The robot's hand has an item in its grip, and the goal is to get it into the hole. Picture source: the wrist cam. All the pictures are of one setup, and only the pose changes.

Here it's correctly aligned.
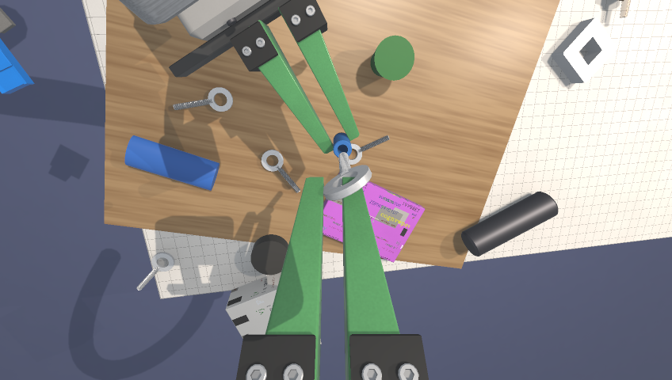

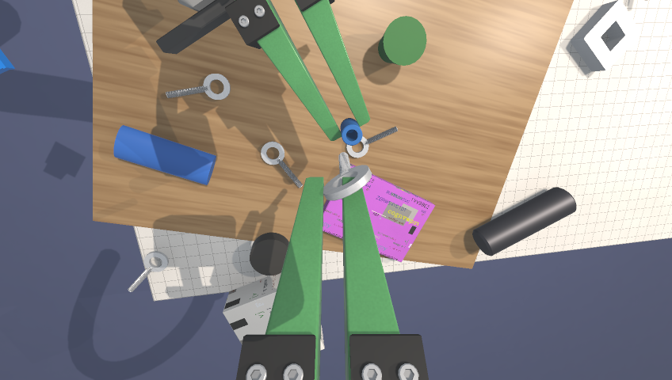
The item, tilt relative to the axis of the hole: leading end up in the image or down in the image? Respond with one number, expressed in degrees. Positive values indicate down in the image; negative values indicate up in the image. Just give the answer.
0

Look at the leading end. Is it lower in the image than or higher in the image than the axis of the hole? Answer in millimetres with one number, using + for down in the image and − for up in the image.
11

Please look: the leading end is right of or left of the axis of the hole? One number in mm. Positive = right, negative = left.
-4

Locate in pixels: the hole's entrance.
[352, 135]

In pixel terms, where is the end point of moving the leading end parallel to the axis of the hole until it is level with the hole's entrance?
[343, 156]

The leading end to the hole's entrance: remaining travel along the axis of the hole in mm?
Can't tell exactly when looking along the axis: about 0 to 6 mm. A look from the side would help.

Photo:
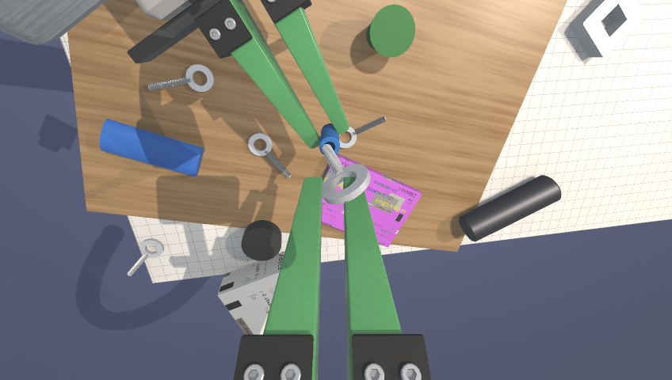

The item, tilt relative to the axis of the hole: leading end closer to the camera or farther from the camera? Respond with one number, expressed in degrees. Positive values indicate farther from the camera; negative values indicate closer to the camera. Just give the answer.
0

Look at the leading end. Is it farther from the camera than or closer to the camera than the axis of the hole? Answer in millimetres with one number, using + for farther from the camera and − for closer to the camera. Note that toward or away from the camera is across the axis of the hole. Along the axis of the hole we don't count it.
1

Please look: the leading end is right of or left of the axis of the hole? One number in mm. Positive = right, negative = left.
-1

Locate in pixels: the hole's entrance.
[329, 147]

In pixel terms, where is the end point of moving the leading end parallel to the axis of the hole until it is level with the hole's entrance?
[326, 148]

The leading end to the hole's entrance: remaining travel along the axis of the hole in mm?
1 mm

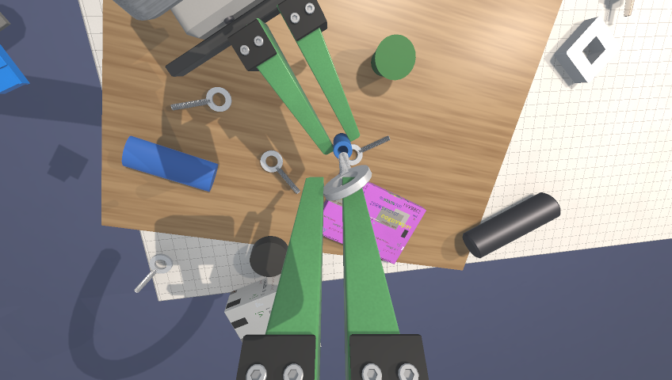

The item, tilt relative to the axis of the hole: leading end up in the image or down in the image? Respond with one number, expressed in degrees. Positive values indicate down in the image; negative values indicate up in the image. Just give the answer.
0

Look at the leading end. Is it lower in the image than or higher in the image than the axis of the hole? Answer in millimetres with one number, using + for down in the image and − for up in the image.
0

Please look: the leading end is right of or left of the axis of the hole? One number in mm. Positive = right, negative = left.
0

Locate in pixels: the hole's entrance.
[342, 150]

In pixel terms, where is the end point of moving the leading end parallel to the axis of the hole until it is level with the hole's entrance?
[342, 151]

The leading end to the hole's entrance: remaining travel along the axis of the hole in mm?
Can't tell exactly when looking along the axis: about 1 to 18 mm. A look from the side would help.

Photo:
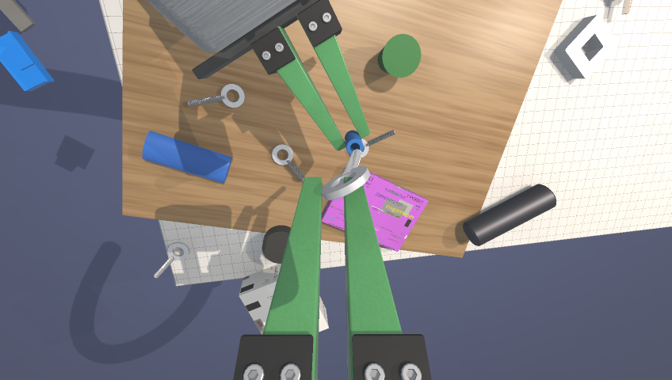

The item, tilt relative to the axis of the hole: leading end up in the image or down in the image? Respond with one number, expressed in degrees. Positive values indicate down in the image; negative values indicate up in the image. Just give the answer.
-1

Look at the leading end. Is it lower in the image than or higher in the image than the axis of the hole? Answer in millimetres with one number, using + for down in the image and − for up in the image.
-4

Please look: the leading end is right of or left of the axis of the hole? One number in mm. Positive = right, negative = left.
-1

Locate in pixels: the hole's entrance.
[355, 147]

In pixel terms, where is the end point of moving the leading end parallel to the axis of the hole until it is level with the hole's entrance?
[353, 140]

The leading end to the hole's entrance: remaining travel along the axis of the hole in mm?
27 mm

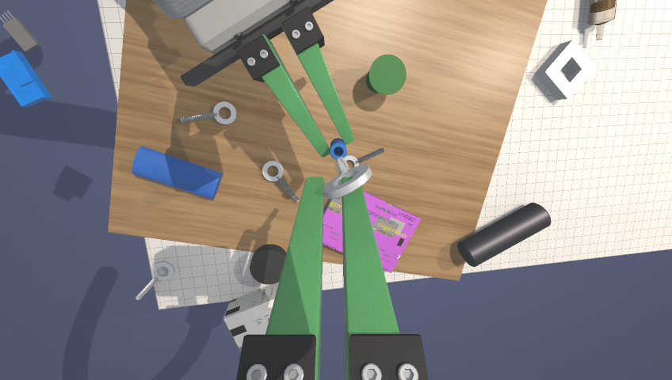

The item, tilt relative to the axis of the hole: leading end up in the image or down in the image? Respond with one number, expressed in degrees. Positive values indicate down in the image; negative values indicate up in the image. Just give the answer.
0

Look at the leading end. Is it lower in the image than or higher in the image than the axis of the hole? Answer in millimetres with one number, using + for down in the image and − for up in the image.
1

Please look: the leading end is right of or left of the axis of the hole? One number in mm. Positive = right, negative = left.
1

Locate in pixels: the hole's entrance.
[338, 151]

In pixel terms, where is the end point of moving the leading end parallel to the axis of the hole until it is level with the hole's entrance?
[340, 153]

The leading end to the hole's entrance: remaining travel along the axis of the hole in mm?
Can't tell exactly when looking along the axis: about 15 to 34 mm. A look from the side would help.

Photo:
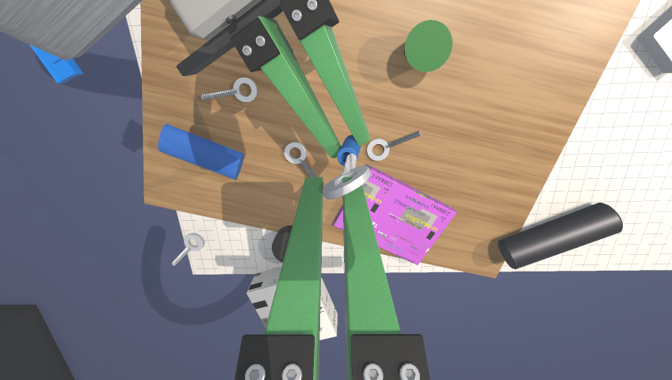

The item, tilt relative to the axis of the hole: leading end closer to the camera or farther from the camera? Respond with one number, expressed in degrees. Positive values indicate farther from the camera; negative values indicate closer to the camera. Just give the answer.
6

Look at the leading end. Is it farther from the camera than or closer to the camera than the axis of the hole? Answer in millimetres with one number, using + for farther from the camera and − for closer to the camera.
-1

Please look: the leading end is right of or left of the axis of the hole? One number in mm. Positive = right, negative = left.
2

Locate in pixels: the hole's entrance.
[346, 157]

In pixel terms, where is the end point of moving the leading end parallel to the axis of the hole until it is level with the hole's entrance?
[351, 157]

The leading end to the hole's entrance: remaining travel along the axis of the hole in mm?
1 mm

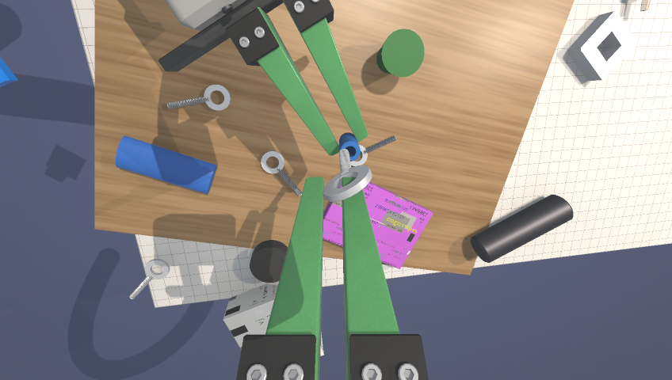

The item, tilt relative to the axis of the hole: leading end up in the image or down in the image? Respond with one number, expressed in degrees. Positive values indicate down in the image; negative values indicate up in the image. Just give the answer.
-3

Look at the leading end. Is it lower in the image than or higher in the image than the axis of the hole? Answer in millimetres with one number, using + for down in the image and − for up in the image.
1

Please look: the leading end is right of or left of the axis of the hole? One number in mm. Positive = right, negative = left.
-3

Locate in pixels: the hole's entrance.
[350, 151]

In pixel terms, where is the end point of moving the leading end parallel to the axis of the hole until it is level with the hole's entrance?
[344, 153]

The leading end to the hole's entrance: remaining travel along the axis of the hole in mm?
Can't tell exactly when looking along the axis: about 0 to 6 mm. A look from the side would help.
